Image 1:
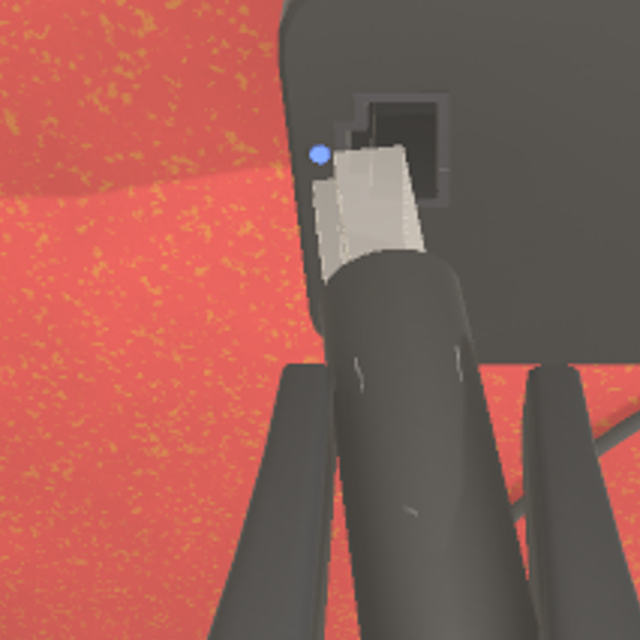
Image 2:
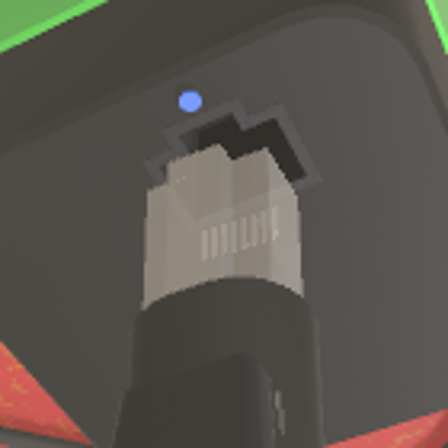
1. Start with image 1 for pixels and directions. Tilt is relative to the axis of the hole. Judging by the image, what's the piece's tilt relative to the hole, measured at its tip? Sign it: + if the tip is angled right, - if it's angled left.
-9°

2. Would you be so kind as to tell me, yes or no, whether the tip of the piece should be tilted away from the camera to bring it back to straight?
Yes

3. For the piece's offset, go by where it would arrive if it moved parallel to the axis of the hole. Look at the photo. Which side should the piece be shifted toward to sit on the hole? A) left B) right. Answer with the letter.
B
